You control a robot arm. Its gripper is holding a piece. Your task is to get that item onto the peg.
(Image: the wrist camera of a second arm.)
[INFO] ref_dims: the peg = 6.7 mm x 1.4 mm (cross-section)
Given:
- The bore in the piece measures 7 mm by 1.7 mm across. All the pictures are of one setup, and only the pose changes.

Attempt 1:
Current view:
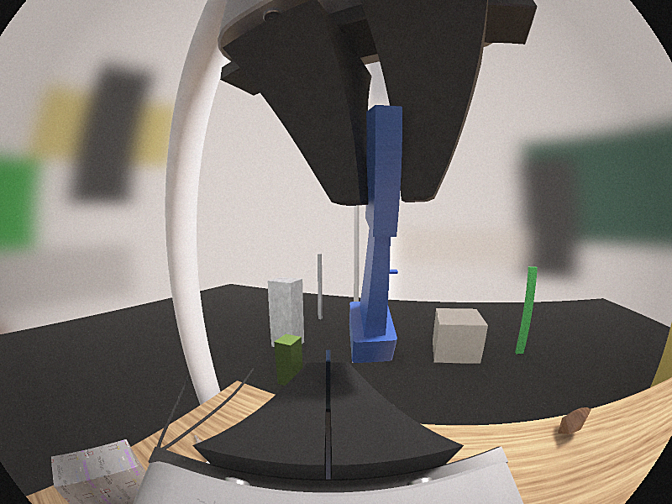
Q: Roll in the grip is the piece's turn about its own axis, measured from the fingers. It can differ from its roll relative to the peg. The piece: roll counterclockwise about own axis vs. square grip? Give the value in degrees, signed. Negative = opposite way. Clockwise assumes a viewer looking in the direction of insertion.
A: +23.3

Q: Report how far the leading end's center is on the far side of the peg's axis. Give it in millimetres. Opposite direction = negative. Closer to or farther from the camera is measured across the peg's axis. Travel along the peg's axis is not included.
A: +1.6

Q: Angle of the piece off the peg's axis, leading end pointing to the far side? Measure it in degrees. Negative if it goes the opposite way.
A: +19.5

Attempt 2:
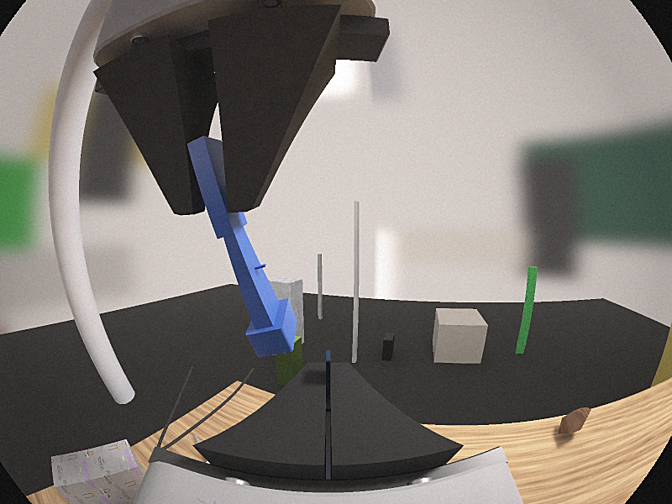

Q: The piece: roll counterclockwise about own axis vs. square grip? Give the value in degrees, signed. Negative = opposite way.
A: +1.7

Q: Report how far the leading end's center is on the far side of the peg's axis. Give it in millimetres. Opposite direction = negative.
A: +6.1

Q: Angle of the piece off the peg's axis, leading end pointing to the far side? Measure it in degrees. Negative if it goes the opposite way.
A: +10.4

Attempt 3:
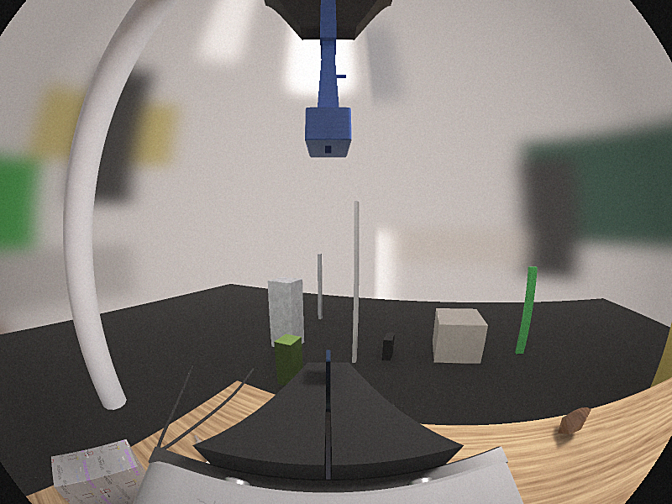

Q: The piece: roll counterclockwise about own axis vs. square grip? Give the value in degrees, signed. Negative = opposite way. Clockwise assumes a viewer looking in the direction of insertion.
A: 0.0

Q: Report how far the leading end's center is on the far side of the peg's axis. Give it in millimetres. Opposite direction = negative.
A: 0.0

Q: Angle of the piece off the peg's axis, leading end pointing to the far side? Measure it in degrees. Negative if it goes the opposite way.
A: 0.0
